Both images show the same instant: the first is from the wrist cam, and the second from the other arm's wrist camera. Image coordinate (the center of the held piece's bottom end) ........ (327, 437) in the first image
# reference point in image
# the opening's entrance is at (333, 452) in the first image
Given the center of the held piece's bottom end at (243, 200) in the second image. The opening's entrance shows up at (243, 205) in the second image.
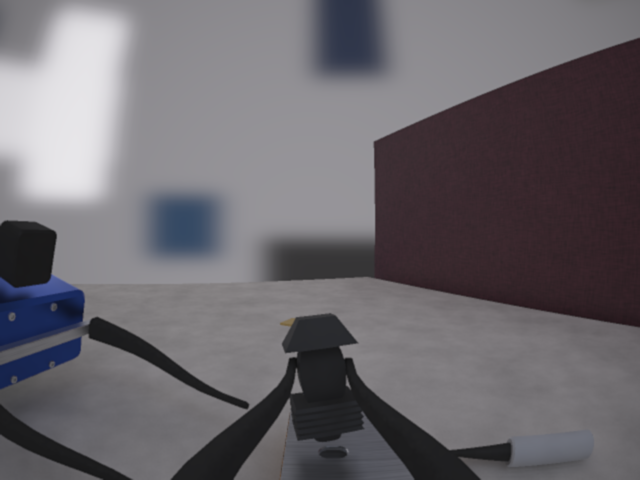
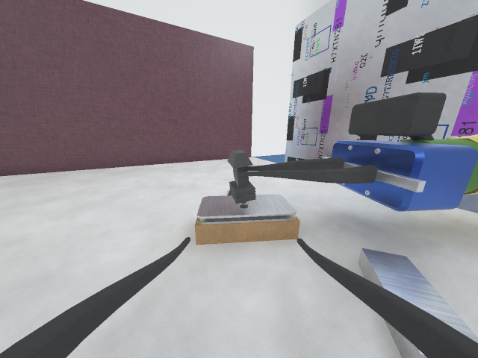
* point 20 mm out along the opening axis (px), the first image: (334, 414)
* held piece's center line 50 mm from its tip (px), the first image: (316, 324)
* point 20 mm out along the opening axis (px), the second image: (243, 188)
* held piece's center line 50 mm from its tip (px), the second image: (238, 155)
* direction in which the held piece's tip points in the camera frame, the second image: [0.09, 0.92, 0.38]
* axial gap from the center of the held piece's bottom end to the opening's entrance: 7.4 mm
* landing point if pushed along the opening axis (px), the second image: (242, 206)
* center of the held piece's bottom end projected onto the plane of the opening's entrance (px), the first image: (327, 450)
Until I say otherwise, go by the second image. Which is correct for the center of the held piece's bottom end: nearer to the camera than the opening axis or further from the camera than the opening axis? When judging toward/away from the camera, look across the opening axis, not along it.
nearer
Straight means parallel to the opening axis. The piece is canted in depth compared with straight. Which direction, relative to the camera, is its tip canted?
Away from the camera
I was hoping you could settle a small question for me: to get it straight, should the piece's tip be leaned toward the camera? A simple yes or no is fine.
Yes
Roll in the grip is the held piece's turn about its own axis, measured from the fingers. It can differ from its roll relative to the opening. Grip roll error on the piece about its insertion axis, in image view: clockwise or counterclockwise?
counterclockwise
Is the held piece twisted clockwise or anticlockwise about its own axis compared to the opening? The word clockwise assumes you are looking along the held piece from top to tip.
anticlockwise
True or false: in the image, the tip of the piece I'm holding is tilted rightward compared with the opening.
True
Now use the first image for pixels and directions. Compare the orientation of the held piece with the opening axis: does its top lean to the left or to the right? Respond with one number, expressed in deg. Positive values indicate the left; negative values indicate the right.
6
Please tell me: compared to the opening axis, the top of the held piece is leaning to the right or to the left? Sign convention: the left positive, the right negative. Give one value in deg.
6
